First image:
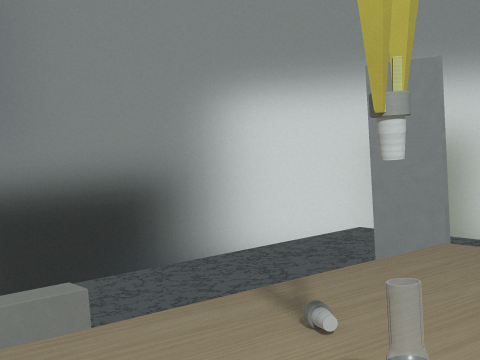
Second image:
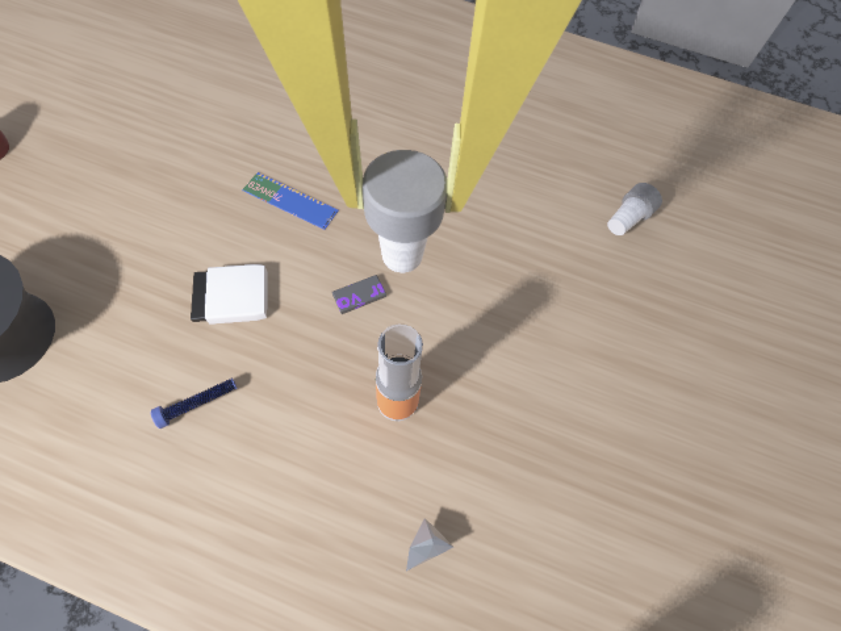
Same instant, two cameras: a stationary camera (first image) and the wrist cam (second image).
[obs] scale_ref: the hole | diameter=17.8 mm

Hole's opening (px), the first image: [403, 281]
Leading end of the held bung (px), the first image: [392, 159]
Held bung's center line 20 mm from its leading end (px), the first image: [390, 124]
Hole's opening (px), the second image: [400, 343]
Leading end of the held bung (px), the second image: [402, 255]
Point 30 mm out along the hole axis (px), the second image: [401, 315]
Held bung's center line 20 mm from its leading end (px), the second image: [403, 220]
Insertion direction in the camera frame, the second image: [-0.06, 0.43, 0.90]
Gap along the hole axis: 7.25 cm
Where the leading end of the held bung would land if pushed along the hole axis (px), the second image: [399, 338]
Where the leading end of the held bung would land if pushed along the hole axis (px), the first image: [398, 281]

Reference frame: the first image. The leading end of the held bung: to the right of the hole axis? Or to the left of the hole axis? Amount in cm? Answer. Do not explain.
0.26 cm left

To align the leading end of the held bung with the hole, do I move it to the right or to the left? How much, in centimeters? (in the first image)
0.26 cm right
